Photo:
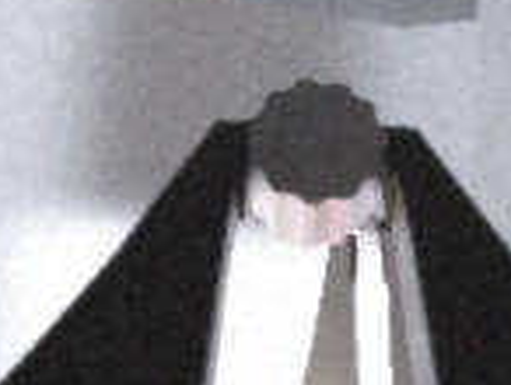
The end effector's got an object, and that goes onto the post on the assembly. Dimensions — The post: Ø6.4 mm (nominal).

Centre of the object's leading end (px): (312, 191)
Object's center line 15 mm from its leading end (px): (316, 151)

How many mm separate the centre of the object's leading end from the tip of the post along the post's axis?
Hard to tell when looking along the axis: about 56 to 77 mm. A side view would help.
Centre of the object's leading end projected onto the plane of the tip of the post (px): (366, 219)
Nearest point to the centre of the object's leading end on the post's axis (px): (302, 193)

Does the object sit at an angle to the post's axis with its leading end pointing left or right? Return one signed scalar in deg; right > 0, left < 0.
-12

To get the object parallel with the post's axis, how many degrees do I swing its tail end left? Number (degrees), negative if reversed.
+12

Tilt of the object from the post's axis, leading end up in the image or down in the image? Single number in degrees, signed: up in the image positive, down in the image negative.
-16
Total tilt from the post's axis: 20 degrees
